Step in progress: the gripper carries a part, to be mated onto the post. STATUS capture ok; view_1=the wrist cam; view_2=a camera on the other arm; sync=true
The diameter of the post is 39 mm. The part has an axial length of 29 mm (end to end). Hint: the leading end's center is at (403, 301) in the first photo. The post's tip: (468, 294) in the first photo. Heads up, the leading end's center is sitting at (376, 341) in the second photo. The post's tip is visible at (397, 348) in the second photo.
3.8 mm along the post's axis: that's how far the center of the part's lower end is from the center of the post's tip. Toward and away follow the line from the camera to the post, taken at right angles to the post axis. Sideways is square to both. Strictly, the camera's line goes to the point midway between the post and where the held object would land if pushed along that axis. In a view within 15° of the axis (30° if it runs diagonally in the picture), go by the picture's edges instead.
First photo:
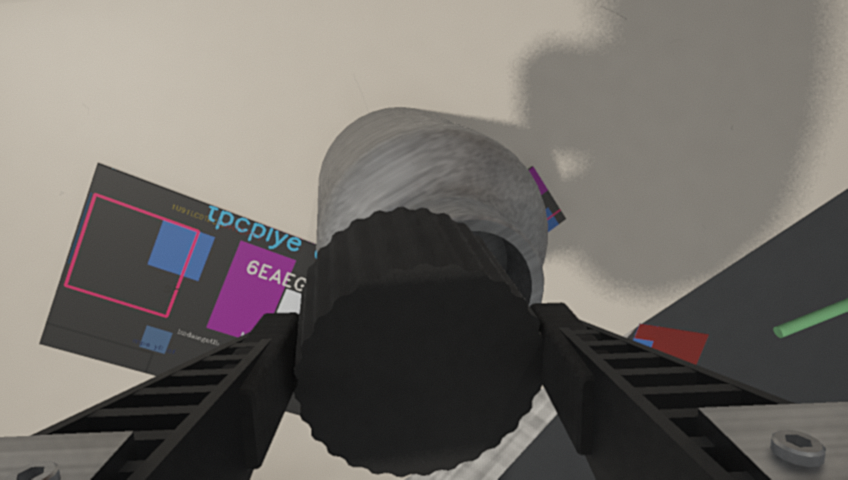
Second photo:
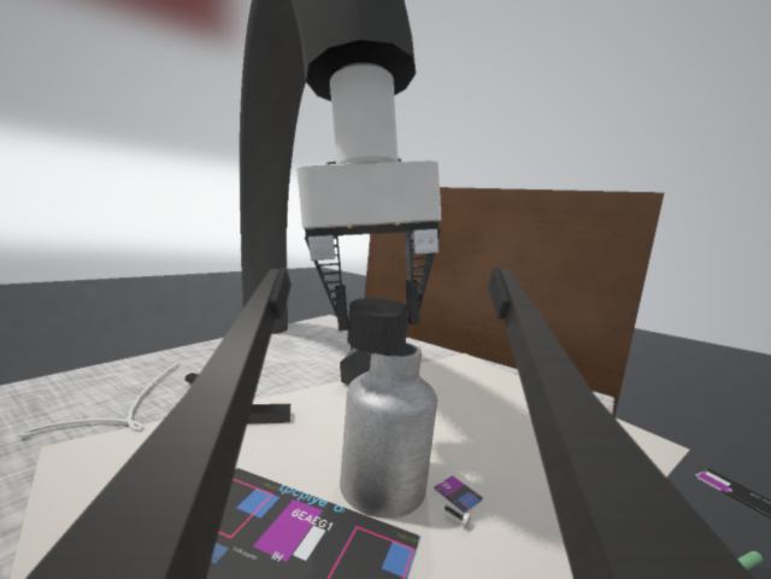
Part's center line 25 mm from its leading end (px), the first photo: (421, 367)
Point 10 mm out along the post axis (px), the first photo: (480, 312)
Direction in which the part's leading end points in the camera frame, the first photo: [-0.17, -0.38, 0.91]
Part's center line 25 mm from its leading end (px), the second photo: (379, 310)
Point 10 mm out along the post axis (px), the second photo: (398, 335)
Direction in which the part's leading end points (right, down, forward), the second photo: [-0.09, 0.96, 0.25]
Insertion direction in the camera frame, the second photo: [-0.09, 0.98, 0.18]
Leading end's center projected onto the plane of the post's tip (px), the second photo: (376, 346)
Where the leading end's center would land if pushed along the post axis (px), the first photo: (400, 294)
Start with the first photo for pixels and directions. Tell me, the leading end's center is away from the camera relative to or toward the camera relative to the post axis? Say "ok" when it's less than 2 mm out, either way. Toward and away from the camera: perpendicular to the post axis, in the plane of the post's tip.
Toward
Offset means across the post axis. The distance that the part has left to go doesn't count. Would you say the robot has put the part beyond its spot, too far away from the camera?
No
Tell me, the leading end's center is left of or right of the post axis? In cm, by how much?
Left, 1.43 cm
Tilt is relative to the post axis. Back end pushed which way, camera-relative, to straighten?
Toward the camera.
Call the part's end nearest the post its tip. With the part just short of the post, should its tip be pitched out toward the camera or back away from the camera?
Back away from the camera
